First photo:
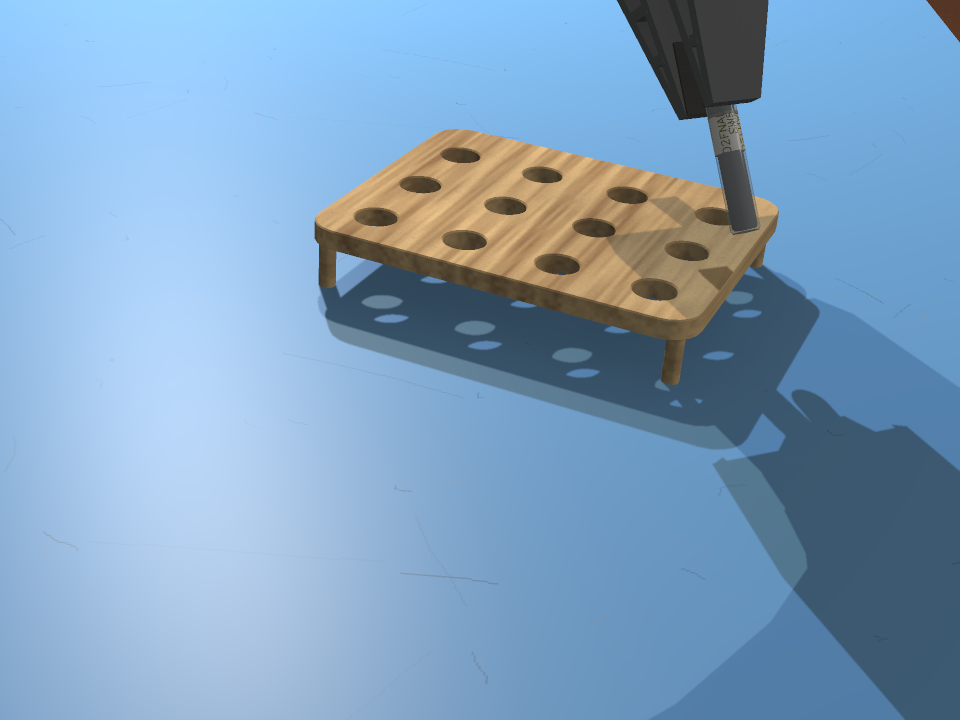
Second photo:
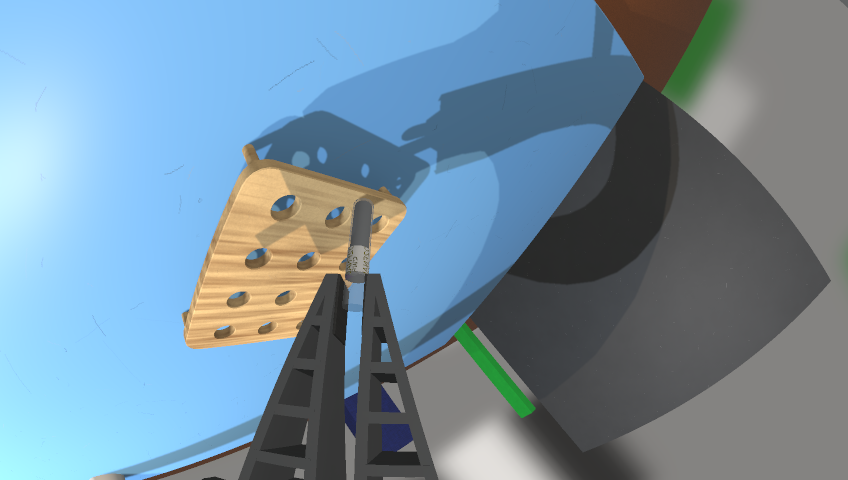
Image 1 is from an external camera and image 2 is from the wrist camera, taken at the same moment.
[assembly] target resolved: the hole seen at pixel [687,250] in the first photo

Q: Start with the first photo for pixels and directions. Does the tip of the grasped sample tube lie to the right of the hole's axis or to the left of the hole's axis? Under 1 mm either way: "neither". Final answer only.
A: Right

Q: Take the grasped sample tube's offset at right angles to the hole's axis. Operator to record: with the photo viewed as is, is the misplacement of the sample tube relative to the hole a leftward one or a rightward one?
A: Rightward

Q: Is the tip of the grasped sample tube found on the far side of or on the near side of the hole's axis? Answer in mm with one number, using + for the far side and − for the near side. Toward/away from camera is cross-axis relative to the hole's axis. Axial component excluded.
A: -1.6

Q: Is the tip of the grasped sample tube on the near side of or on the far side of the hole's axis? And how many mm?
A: 1.6 mm to the near side

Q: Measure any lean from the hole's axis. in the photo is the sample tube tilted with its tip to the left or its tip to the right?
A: right

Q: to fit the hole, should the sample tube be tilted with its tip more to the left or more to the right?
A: left

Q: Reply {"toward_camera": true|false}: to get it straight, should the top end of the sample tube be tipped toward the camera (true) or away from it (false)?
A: {"toward_camera": true}

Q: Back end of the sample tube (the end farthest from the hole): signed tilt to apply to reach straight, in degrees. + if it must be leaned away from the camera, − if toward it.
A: -29°
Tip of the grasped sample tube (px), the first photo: [745, 231]
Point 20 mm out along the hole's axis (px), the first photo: [697, 185]
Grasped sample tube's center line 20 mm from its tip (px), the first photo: [732, 161]
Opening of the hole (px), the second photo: [338, 217]
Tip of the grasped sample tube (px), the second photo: [363, 203]
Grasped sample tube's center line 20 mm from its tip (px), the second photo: [359, 245]
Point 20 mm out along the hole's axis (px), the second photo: [359, 248]
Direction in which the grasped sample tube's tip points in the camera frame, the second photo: [-0.02, -0.86, 0.51]
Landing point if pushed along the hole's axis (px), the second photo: [353, 190]
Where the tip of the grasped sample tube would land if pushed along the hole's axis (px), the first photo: [741, 261]

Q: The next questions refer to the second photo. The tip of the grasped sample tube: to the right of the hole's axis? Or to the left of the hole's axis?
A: Right

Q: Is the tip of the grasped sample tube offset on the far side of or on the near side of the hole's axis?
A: Near side
